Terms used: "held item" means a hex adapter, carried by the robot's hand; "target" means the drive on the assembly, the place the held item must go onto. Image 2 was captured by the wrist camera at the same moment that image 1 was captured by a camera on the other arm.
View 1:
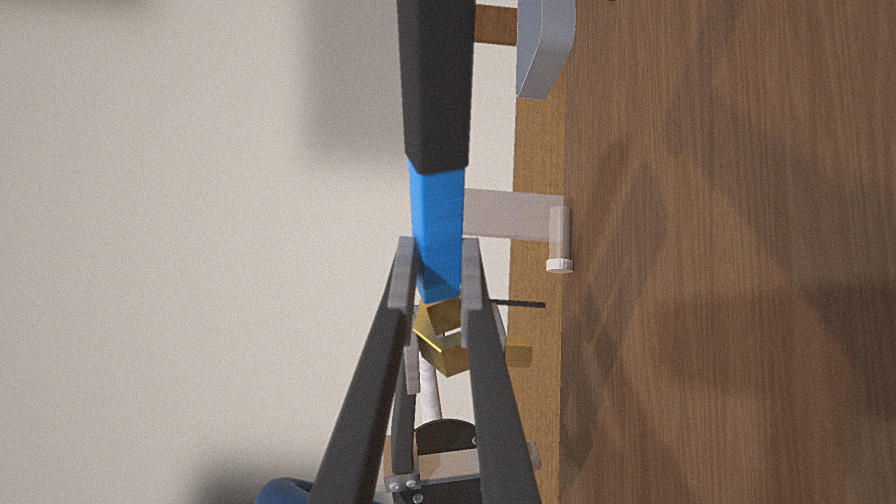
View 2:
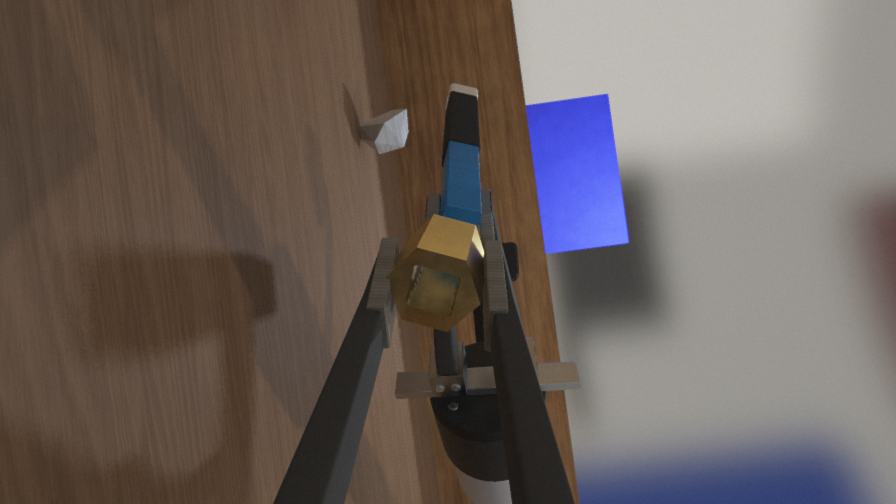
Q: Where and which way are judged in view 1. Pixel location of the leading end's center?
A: [448, 316]
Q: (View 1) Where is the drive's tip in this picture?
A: [436, 287]
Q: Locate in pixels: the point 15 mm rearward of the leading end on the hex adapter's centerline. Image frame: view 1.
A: [451, 334]
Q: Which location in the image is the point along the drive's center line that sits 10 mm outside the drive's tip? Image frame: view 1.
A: [436, 308]
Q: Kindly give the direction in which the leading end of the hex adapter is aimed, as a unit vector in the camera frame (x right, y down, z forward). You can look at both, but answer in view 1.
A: [-0.08, -0.56, -0.82]
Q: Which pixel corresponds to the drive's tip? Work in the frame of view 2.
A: [459, 224]
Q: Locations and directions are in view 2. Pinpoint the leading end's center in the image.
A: [446, 251]
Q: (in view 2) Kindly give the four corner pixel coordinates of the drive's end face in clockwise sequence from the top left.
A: [445, 205], [482, 212], [473, 241], [438, 234]
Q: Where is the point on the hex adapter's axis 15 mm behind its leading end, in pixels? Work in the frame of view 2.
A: [439, 272]
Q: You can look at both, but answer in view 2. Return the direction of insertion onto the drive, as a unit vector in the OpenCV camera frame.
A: [0.03, -0.63, 0.77]
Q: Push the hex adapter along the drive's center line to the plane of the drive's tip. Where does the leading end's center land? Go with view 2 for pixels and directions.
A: [448, 225]
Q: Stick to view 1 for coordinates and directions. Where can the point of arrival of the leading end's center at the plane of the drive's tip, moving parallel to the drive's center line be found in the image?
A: [448, 288]
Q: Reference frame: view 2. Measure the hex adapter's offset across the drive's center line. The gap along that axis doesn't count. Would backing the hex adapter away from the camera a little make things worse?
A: Yes
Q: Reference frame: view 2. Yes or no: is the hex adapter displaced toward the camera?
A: No
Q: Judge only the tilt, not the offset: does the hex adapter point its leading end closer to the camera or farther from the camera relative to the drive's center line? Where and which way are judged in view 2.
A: Farther
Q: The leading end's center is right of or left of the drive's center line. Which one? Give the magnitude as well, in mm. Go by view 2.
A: 4 mm left
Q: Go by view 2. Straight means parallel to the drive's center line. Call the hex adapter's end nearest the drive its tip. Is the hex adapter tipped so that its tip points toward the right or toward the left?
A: Its tip points toward the right.
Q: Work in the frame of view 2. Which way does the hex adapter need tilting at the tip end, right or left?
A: Left
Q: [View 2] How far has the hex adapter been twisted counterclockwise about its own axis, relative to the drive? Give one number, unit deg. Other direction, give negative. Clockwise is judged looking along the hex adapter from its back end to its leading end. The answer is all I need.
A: 1
